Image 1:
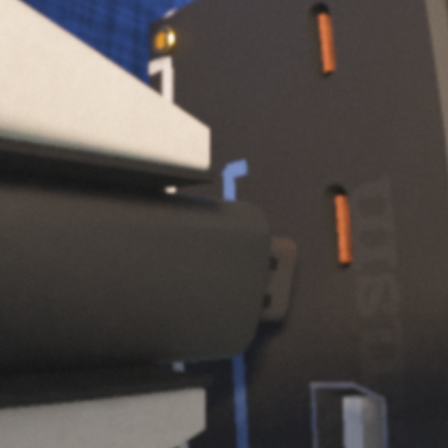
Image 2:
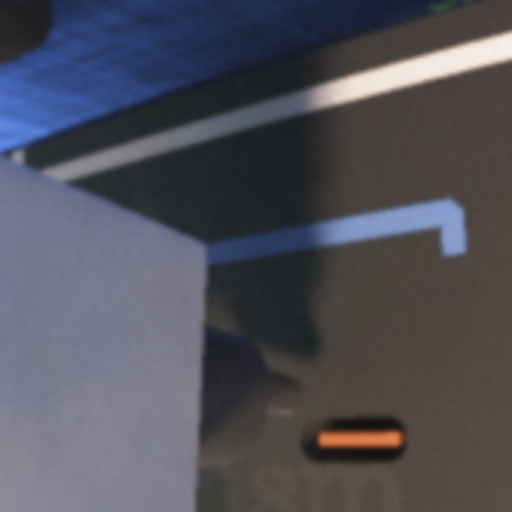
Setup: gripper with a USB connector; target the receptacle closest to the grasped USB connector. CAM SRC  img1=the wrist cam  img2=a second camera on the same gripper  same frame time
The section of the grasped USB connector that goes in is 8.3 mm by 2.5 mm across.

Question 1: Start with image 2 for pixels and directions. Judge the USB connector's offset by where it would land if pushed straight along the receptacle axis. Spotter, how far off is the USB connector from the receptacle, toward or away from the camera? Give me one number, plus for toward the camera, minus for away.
-5 mm
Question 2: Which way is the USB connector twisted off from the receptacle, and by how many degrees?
Clockwise, 18°
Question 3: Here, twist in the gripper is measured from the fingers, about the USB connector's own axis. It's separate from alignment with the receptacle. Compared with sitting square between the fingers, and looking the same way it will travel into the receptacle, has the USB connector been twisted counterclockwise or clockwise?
clockwise
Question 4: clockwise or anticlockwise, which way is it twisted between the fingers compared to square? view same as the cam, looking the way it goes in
clockwise
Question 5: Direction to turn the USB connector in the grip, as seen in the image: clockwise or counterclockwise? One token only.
counterclockwise
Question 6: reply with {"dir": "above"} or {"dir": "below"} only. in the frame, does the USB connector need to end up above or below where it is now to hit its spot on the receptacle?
{"dir": "below"}
